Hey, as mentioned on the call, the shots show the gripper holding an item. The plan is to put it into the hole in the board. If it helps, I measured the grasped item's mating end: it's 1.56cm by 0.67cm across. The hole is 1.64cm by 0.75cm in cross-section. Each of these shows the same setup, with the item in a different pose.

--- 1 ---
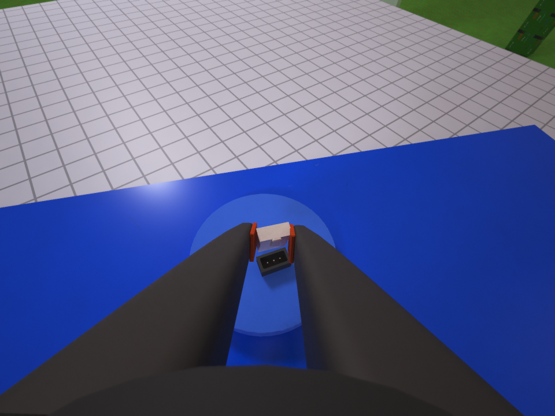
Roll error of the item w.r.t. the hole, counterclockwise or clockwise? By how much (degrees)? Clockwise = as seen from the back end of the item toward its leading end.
4° clockwise
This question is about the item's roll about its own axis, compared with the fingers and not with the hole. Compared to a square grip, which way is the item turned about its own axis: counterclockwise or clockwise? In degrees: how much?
19° counterclockwise
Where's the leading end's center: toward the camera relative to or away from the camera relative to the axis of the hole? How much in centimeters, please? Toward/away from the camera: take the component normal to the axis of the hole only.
0.1 cm toward

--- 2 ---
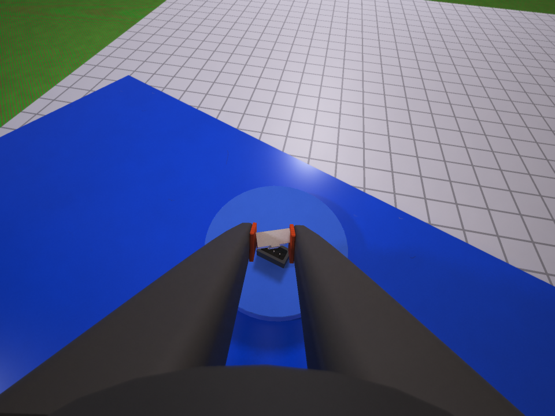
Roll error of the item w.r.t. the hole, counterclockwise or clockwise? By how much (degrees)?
38° counterclockwise
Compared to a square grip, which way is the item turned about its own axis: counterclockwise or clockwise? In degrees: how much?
12° counterclockwise
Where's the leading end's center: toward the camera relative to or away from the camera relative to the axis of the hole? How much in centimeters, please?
0.6 cm toward

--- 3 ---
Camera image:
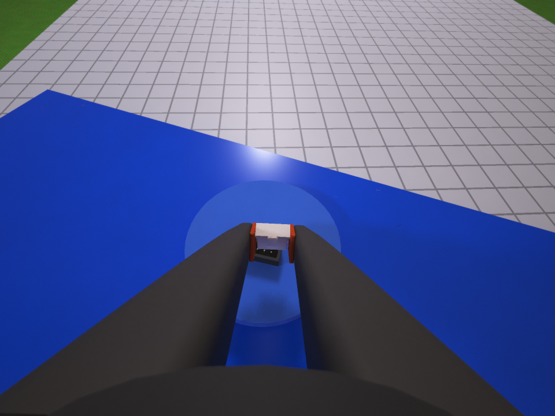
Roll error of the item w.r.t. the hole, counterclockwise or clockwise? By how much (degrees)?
11° counterclockwise
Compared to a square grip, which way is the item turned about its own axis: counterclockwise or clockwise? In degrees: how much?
0°
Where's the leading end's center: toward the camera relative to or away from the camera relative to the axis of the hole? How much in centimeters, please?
0.2 cm toward

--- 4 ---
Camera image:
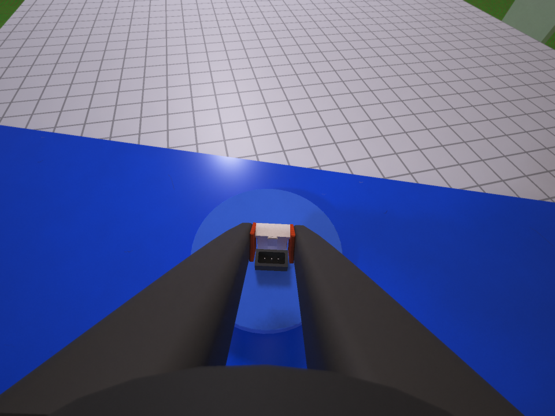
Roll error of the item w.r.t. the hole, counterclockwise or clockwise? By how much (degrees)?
0°
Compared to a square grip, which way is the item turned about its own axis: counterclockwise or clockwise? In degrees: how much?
0°
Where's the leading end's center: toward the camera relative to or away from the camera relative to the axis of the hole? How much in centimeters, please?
0.0 cm

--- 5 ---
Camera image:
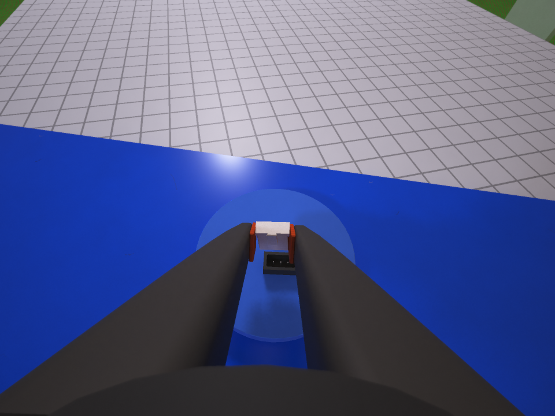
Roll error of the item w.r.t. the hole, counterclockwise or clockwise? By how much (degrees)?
2° clockwise
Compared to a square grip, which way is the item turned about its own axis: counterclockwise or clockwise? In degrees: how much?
2° clockwise
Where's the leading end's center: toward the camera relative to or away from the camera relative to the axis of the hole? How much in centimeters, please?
0.4 cm away

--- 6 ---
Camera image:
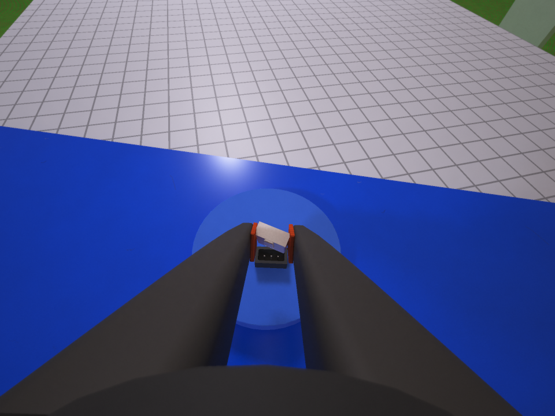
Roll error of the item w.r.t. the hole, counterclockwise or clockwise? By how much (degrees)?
21° clockwise
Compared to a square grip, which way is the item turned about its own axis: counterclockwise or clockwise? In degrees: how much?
21° clockwise
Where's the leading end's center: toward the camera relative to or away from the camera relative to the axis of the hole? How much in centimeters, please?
0.2 cm toward
